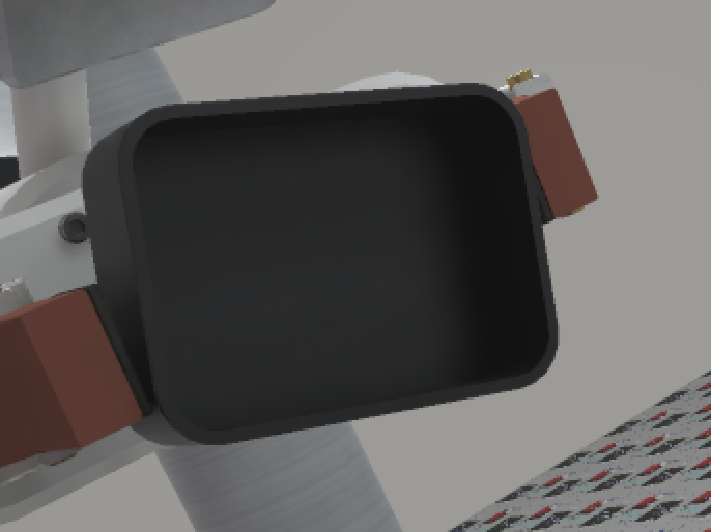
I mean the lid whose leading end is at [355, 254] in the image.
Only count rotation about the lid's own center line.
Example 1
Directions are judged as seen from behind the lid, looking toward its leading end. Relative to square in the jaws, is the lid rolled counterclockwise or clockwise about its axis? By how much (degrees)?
15.6° counterclockwise
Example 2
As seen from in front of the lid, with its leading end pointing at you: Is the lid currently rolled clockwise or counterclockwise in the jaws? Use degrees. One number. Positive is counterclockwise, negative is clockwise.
-15.6
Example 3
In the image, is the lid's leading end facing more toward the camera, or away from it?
Toward
